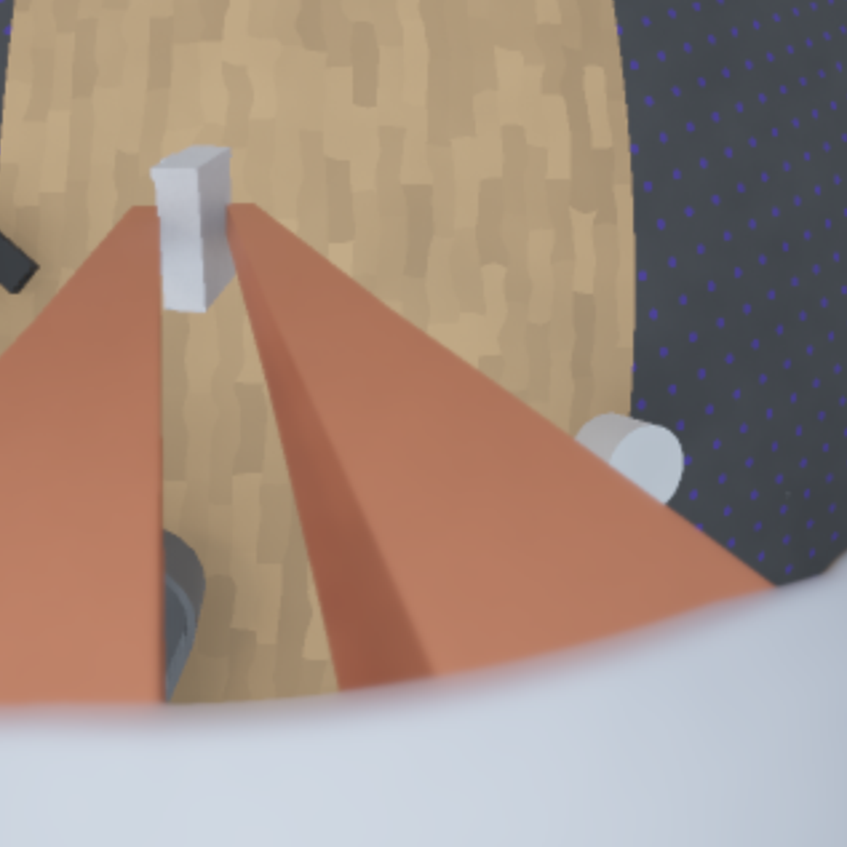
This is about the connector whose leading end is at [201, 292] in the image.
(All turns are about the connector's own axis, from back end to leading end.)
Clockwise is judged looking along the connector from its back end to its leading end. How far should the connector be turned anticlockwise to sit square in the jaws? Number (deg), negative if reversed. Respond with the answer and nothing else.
+22

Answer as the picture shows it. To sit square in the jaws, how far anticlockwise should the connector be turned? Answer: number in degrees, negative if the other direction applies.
+22

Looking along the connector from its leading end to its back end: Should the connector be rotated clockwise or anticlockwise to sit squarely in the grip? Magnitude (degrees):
Clockwise, 22°
